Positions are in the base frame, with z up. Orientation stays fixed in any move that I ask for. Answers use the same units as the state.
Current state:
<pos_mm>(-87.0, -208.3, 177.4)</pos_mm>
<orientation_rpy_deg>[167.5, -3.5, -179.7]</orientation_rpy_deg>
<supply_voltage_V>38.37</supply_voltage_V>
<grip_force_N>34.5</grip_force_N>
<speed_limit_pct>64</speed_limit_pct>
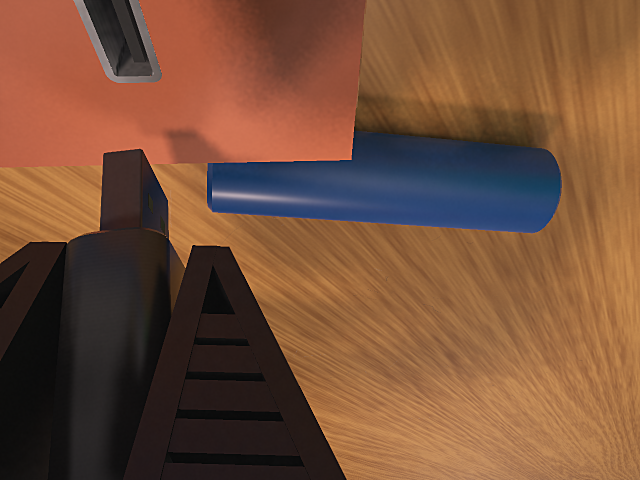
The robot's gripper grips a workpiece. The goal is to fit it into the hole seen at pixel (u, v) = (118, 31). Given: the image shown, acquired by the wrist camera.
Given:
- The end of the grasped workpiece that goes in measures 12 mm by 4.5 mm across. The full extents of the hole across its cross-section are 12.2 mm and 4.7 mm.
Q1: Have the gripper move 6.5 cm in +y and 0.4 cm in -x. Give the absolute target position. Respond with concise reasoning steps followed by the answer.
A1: Now at (-87.0, -208.3, 177.4)
Move by (-4.0, 65.0, 0.0)
x: -87.0 - 4.0 = -91.0
y: -208.3 + 65.0 = -143.3
z: 177.4 + 0.0 = 177.4
So: (-91.0, -143.3, 177.4)
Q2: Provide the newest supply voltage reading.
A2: 38.37 V
